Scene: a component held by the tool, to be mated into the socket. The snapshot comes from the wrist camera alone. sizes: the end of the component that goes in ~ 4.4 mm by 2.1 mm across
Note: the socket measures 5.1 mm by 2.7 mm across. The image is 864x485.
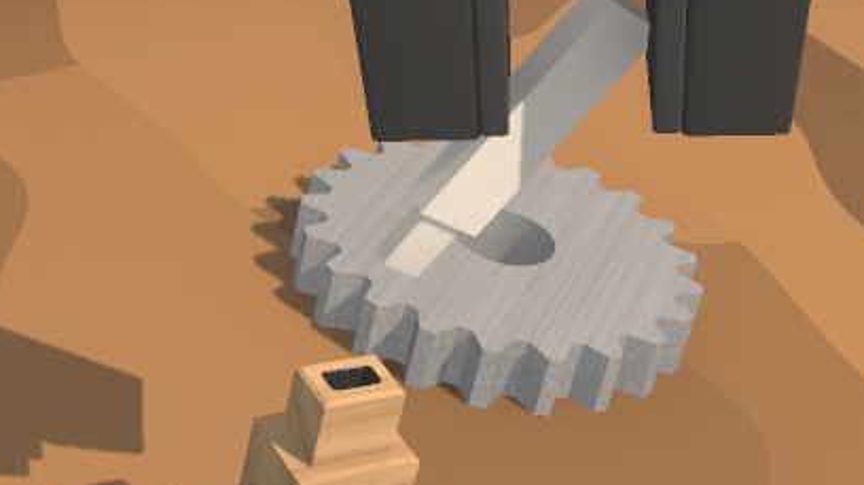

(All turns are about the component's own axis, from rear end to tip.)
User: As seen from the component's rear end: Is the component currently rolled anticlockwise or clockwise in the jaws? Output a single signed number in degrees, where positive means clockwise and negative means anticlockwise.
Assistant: -33
